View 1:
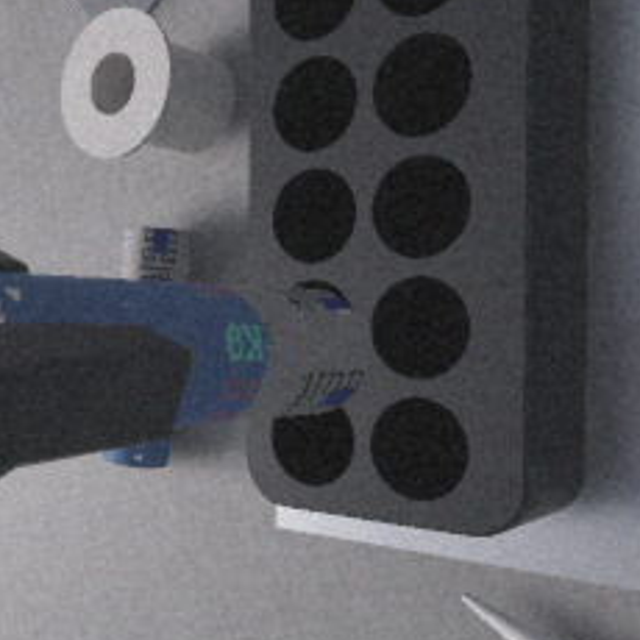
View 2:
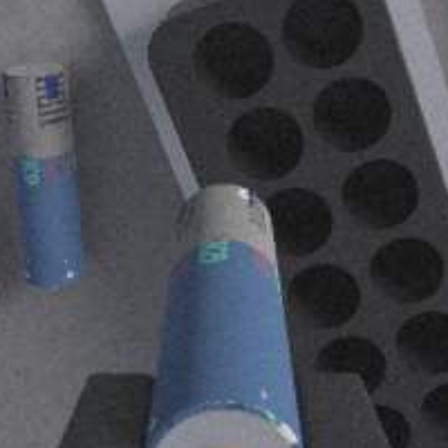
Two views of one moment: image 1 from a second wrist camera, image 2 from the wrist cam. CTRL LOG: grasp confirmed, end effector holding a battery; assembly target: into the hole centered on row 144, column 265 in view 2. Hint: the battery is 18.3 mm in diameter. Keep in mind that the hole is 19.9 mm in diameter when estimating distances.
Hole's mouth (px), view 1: [418, 327]
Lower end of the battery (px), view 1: [313, 351]
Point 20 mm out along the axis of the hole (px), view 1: [366, 327]
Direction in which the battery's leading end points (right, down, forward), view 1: [0.73, 0.00, 0.68]
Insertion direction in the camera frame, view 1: [0.70, 0.00, 0.71]
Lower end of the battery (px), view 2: [224, 227]
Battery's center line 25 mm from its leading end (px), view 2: [224, 293]
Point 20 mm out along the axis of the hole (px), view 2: [266, 173]
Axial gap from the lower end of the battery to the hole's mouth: 50.2 mm
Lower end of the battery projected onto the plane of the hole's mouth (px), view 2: [232, 141]
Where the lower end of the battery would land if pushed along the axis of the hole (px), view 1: [458, 346]

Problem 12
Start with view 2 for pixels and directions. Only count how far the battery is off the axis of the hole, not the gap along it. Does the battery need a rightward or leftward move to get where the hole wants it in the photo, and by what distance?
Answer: Rightward, 8.4 mm

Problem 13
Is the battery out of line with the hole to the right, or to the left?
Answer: left

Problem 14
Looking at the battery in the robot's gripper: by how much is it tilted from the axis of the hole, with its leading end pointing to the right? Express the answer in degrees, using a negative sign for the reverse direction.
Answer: -2

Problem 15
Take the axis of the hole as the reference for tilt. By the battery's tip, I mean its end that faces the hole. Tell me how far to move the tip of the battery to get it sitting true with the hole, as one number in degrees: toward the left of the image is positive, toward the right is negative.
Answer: -2°
